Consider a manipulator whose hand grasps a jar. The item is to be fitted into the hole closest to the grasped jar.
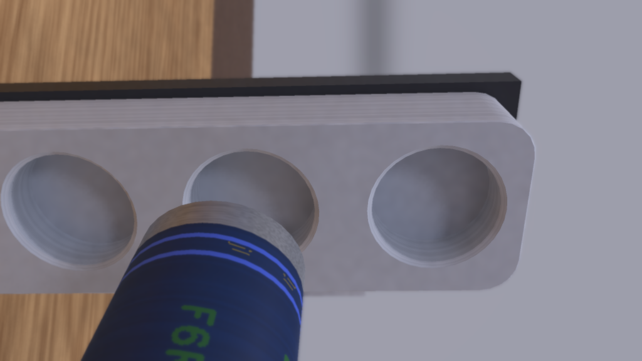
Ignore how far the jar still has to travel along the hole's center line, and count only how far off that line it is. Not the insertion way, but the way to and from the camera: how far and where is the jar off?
6 mm too close to the camera

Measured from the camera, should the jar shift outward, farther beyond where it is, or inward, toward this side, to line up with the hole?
Outward

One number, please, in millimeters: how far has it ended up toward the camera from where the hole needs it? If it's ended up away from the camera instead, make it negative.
+6 mm

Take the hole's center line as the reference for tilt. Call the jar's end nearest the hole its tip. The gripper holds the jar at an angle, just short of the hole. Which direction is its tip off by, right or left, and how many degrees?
Left, 2 degrees

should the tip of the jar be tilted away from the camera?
yes

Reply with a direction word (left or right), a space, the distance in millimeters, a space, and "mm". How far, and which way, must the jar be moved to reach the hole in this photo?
right 2 mm
